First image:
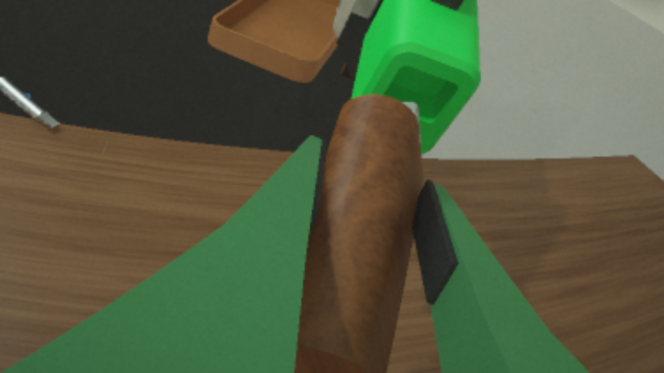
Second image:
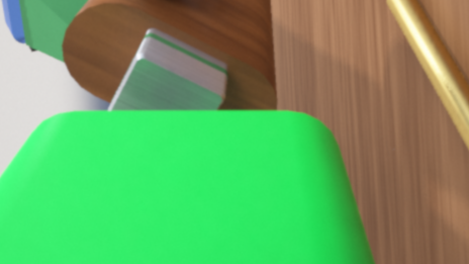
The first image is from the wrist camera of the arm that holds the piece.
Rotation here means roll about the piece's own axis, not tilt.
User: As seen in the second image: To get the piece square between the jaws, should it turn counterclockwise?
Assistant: yes
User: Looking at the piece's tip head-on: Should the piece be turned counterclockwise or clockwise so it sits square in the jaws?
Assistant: counterclockwise
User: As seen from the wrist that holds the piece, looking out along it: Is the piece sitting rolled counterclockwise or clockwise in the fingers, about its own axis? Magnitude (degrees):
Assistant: 28° counterclockwise
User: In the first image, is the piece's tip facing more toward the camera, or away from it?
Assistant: away
